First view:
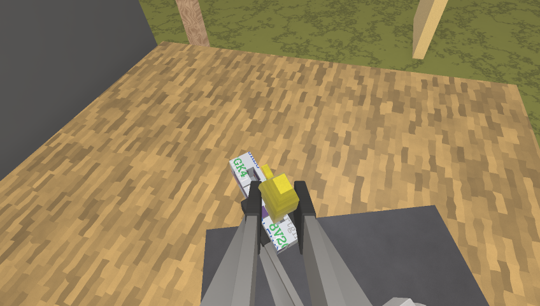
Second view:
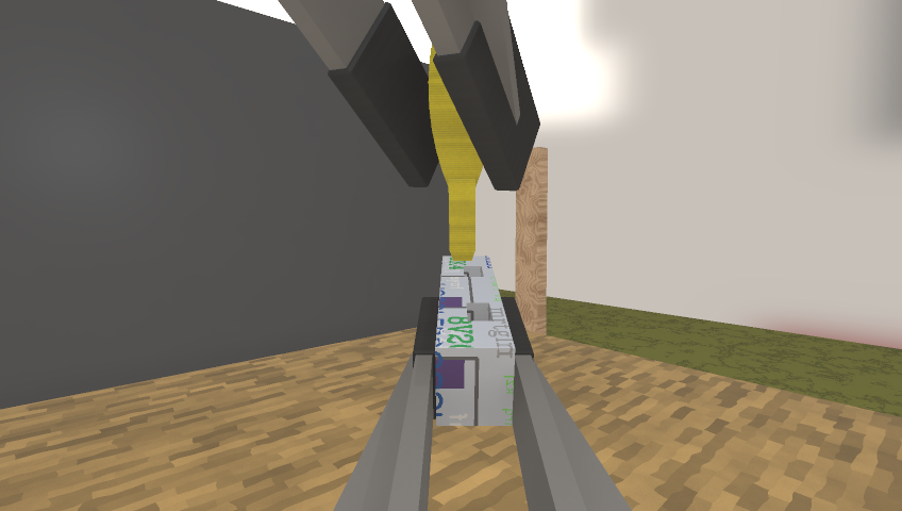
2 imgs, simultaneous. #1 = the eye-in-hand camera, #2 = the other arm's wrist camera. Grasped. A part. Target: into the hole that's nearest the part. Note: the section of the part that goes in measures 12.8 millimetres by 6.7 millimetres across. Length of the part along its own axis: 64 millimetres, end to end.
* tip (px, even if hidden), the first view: (273, 214)
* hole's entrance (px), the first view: (276, 215)
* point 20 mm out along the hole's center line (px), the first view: (278, 207)
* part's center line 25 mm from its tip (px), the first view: (276, 205)
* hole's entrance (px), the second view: (478, 311)
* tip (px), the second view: (462, 254)
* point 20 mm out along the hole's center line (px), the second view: (480, 244)
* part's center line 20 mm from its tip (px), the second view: (462, 182)
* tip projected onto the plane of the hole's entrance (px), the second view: (462, 314)
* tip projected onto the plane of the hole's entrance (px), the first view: (272, 220)

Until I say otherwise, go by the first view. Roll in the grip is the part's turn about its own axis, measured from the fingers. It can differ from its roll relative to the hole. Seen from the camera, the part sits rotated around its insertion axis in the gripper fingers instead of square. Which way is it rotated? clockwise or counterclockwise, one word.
counterclockwise

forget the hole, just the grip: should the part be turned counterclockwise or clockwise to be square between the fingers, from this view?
clockwise

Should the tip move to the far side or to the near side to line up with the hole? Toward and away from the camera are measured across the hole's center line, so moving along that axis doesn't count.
far side

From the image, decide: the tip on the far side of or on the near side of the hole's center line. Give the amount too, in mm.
4.7 mm to the near side

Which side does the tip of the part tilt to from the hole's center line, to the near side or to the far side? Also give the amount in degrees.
3° to the far side

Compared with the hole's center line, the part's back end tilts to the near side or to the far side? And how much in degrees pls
3° to the near side
